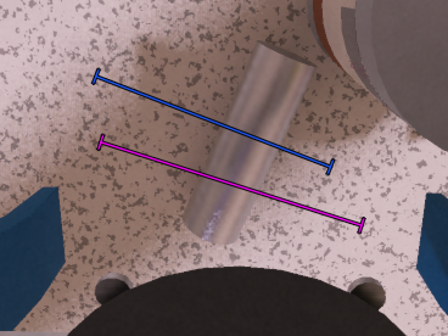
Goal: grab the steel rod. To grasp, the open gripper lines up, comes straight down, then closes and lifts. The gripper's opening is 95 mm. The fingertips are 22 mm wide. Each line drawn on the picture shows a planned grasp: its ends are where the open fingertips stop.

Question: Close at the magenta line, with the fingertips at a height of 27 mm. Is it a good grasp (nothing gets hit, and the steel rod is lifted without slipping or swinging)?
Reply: No
